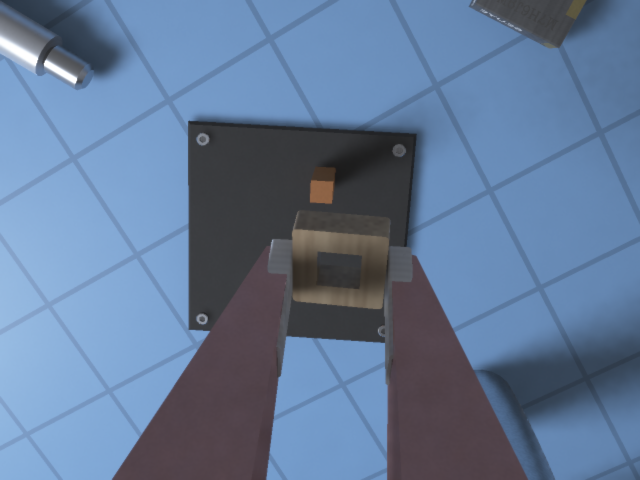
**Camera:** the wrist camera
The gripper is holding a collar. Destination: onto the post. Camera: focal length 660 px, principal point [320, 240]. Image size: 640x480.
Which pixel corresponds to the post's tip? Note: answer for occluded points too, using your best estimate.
[321, 192]

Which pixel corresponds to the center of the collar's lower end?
[342, 249]

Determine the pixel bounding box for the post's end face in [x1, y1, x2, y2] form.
[309, 180, 333, 203]

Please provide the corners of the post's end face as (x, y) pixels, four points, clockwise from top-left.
[310, 180], [333, 181], [332, 203], [309, 202]

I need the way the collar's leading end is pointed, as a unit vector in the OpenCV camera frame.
[0.12, -0.60, 0.79]

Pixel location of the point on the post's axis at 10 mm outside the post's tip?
[319, 198]

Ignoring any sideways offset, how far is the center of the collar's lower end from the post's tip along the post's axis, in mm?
Can't tell exactly from nearly end-on: roughly 36 to 57 mm. A look from the side would settle it.

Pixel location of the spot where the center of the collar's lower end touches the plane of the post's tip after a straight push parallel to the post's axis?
[344, 204]

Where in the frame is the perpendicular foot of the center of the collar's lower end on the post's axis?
[311, 233]

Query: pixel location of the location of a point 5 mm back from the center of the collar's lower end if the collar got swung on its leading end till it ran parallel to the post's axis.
[341, 256]

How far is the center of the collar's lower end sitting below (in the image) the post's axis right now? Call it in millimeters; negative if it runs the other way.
+3.7

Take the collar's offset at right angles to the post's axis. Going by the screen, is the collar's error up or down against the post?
The error is down on the screen.

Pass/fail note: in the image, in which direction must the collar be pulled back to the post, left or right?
Left

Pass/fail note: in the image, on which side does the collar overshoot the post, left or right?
Right

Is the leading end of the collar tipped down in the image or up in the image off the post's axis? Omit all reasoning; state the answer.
up

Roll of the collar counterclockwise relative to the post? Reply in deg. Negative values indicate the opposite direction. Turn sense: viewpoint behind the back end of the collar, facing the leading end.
0

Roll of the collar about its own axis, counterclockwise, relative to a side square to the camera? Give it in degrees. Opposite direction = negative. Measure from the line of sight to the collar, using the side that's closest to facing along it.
+5

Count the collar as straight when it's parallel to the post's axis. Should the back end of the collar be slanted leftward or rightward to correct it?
It should be slanted rightward.

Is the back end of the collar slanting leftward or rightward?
It slants leftward.
